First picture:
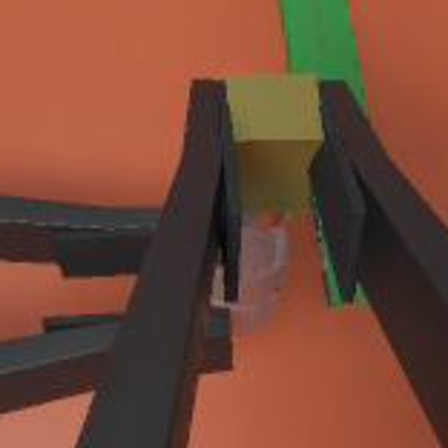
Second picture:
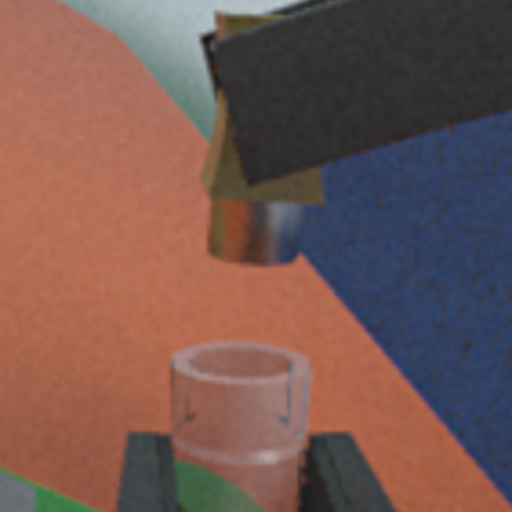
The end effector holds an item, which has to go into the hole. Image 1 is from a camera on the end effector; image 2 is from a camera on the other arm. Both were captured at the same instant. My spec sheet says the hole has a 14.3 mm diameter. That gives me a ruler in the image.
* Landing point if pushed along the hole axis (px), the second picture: [246, 356]
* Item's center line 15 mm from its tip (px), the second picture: [264, 140]
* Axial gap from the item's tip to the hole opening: 14 mm
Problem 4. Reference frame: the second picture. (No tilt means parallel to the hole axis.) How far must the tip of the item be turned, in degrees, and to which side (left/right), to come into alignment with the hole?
3 degrees, right
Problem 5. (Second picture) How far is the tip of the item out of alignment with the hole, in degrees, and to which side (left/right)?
3 degrees, left
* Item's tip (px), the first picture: [259, 204]
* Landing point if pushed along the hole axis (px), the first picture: [253, 245]
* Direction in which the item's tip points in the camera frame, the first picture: [-0.02, 0.68, 0.74]
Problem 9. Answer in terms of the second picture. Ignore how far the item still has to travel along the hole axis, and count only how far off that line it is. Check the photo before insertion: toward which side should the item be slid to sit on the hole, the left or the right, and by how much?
The left, 1 mm
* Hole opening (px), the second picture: [240, 361]
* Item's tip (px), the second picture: [251, 255]
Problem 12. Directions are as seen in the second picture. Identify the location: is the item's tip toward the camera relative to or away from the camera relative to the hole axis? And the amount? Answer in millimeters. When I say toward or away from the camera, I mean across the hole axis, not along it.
Away, 2 mm
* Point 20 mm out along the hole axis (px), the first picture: [250, 181]
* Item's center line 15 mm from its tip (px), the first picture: [266, 158]
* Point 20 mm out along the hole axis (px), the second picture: [247, 214]
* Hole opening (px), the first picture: [242, 241]
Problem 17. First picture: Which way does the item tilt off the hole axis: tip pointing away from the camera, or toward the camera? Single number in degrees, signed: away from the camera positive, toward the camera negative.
3
